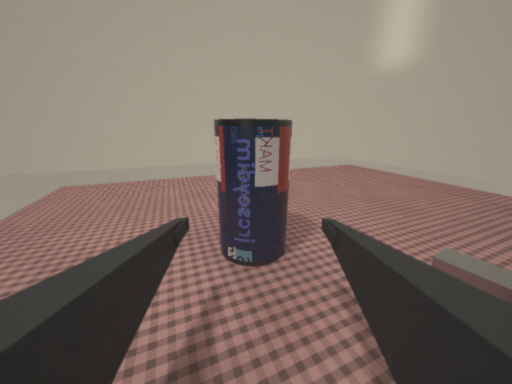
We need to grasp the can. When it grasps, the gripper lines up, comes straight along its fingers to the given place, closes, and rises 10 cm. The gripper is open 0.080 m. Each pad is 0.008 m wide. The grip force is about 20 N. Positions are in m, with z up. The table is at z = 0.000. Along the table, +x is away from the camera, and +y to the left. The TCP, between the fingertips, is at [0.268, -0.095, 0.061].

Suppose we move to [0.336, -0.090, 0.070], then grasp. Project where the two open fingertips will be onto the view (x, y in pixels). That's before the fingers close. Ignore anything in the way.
[206, 180] and [294, 180]

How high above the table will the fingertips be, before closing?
0.070 m

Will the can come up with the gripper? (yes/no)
yes

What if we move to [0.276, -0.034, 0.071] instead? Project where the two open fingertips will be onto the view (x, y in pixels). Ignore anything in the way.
[94, 202] and [221, 202]
